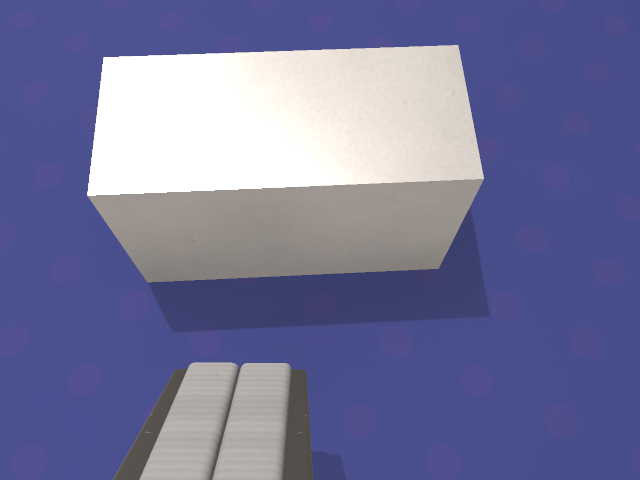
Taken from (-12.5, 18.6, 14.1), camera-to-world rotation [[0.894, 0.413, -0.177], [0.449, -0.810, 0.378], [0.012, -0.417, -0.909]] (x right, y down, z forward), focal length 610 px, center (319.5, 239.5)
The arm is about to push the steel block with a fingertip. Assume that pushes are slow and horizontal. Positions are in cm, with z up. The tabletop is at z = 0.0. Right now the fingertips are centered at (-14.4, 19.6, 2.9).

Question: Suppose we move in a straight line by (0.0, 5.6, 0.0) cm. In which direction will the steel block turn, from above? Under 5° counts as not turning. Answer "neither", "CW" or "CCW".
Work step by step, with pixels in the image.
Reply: The push goes from (241, 414) to (371, 173).
In the image, it goes mostly up.
The center of mass is at (289, 174). Projected to the push's height, it's at (287, 158).
The push's line passes right of the center of mass.
Pushing up, right of the center of mass, turns it counterclockwise.
Answer: CCW

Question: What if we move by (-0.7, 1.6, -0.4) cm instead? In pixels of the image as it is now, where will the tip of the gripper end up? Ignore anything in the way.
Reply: (254, 324)

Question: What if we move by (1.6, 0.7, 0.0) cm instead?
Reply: (338, 421)
